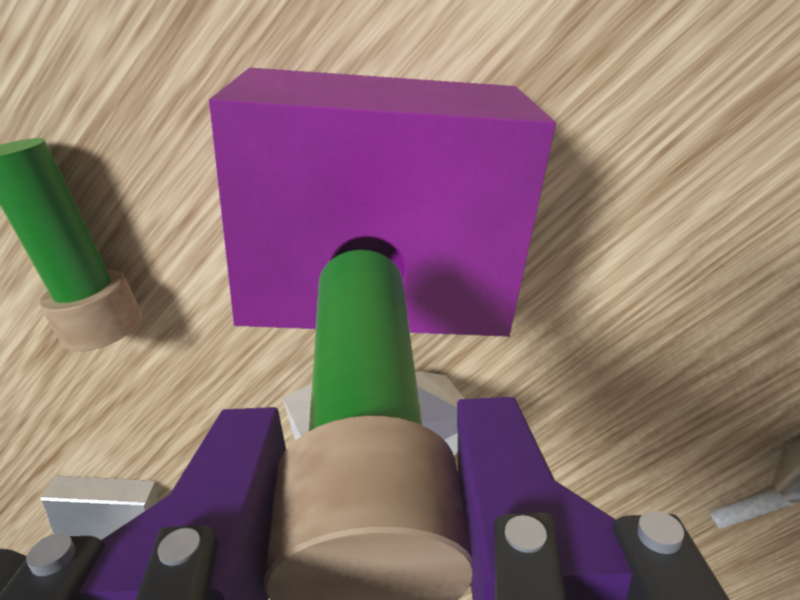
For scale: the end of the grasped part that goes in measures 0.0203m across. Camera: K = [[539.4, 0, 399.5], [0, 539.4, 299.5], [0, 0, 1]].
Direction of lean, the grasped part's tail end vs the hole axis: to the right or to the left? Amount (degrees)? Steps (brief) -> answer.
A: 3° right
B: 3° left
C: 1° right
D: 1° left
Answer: Tip at [361, 285]
50 mm back along its center line: [367, 460]
If it were straight, that would be at [352, 440]
The difference has a component of 15.8 px to the right
At about 6.03 px/mm, that's 15.8 / 6.03 = 2.6 mm
Its tail end leans asin(2.6 / 50) = 3° that way, so its tip points to the left
Answer: A
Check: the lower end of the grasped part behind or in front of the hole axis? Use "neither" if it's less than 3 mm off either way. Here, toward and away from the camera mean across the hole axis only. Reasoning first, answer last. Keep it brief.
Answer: Tip at [361, 285], hole at [368, 271]
Gap along the axis ≈ 26.8 mm
Pushed straight in, it lands at [363, 237]
Its miss has a component of 33.3 px toward the viewer
Scale that way ≈ 3.09 px/mm
Offset = 33.3 / 3.09 = 10.8 mm
Answer: in front
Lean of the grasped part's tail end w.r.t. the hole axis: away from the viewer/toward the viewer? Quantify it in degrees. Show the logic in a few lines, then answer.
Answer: Tip at [361, 285]
50 mm back along its center line: [367, 460]
If it were straight, that would be at [352, 440]
The difference has a component of 21.4 px away from the viewer
At about 4.23 px/mm, that's 21.4 / 4.23 = 5.1 mm
Its tail end leans asin(5.1 / 50) = 6° that way, so its tip points toward the viewer
Answer: 6° away
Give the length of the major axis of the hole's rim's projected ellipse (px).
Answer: 73
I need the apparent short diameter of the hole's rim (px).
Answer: 63
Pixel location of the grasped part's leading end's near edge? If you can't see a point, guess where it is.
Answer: [362, 250]
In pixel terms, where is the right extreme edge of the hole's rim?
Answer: [404, 273]
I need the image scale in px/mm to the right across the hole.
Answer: 3.4
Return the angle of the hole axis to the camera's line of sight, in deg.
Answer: 29
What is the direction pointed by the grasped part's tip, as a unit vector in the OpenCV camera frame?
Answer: [-0.08, -0.61, 0.79]
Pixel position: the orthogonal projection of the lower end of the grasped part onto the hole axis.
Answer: [366, 322]
